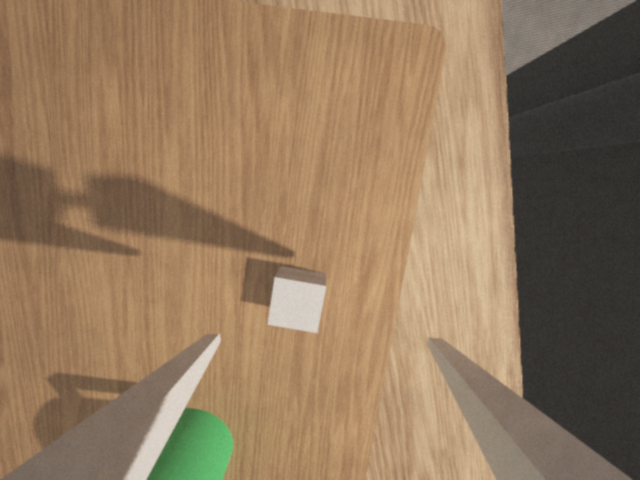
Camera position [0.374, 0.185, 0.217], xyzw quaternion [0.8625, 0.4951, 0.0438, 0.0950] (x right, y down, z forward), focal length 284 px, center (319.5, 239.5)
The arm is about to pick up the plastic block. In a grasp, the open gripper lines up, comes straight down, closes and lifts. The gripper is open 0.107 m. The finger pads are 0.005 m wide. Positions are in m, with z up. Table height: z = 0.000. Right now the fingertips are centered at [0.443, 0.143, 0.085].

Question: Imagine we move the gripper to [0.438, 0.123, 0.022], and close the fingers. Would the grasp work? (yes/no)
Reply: yes
